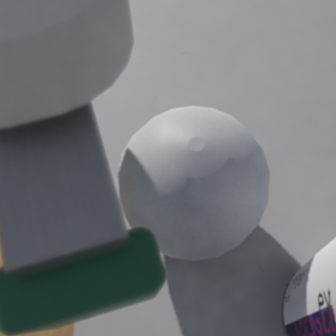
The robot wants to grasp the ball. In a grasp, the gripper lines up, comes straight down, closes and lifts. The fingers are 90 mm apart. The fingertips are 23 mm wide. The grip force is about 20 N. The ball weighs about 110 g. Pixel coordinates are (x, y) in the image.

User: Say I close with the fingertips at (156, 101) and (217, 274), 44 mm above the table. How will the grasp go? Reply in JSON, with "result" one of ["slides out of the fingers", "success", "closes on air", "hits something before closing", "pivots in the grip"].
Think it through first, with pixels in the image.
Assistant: Way in: clear.
The fingers overlap it by 26 mm from their tips.
Width at the pads: 67 mm
Once gripped, the pads press on it about 10° from head-on.
Weight: about 110 g
Center of mass: (192, 184), 5 mm horizontally from the middle of where it's gripped
The pads can hold that.
Answer: {"result": "success"}
